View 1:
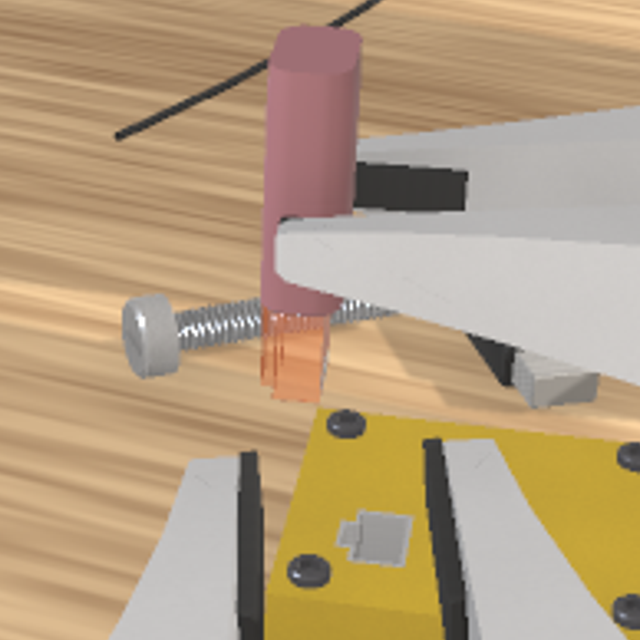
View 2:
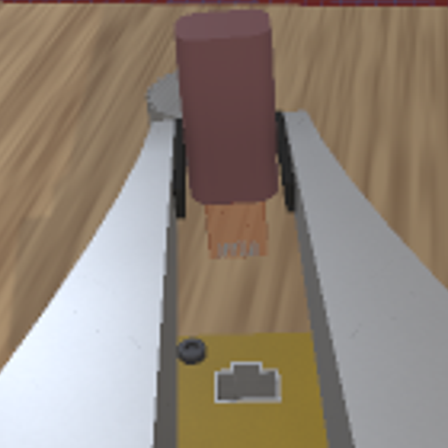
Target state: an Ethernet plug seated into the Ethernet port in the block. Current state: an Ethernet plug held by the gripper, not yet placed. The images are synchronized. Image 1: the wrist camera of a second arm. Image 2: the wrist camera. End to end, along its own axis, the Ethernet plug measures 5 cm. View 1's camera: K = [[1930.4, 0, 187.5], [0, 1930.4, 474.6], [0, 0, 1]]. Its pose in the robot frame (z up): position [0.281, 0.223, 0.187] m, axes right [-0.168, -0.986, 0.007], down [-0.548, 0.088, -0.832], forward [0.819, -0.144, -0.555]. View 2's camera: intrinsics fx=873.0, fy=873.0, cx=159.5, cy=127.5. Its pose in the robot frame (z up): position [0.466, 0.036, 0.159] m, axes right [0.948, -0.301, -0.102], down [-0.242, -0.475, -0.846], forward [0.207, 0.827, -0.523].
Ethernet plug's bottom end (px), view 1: [300, 381]
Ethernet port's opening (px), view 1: [380, 538]
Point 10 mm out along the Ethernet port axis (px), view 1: [385, 482]
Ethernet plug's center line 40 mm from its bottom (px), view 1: [312, 120]
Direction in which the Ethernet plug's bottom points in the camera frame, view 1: [-0.01, 0.83, 0.56]
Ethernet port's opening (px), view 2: [246, 385]
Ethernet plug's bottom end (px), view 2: [238, 247]
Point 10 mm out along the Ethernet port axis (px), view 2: [244, 351]
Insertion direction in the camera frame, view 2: [0.10, 0.85, 0.52]
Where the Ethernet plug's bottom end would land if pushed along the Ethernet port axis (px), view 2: [244, 339]
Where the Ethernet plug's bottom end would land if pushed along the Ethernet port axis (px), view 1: [294, 528]
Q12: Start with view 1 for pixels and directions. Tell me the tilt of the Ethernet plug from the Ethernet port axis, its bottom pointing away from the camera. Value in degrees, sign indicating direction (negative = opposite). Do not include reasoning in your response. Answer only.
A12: 0
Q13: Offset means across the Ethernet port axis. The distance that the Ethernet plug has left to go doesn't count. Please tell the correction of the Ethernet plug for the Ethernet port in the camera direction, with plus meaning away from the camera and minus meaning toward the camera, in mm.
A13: -1 mm
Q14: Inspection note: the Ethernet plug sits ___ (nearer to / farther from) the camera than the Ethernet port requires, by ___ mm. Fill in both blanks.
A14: Farther from, 1 mm
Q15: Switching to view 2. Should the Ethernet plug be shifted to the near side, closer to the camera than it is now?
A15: Yes
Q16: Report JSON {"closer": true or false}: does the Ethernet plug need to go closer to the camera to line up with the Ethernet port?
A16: {"closer": true}
